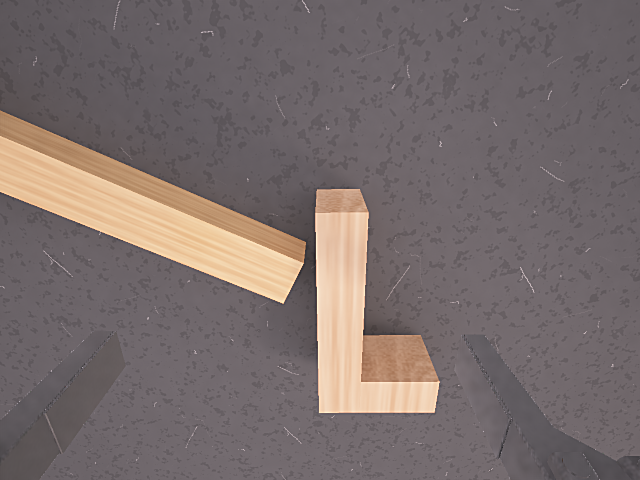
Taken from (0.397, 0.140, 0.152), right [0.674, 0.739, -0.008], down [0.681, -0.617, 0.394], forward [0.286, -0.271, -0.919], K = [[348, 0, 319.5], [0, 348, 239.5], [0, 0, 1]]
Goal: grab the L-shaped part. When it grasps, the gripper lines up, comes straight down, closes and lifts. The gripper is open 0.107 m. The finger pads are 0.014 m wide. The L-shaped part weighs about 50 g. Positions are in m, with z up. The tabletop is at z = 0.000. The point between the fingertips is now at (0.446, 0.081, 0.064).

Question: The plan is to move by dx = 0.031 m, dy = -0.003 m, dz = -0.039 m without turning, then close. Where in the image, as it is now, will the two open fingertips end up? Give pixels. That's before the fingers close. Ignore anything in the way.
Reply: (221, 333) and (460, 335)

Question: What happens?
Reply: It's held firmly, and lifts cleanly.
